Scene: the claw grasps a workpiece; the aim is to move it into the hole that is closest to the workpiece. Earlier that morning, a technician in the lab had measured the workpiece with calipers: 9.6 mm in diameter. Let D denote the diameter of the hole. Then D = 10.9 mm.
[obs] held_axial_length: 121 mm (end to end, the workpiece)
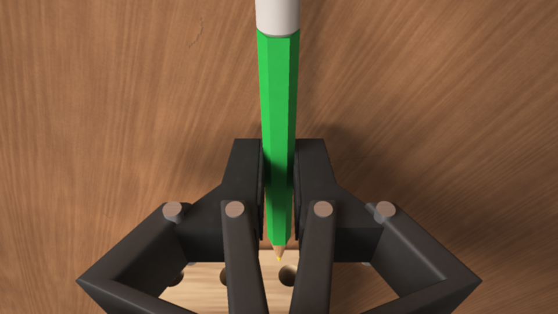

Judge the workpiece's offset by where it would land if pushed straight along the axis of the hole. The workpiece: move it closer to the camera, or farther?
Closer
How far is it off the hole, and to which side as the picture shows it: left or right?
5 mm to the left
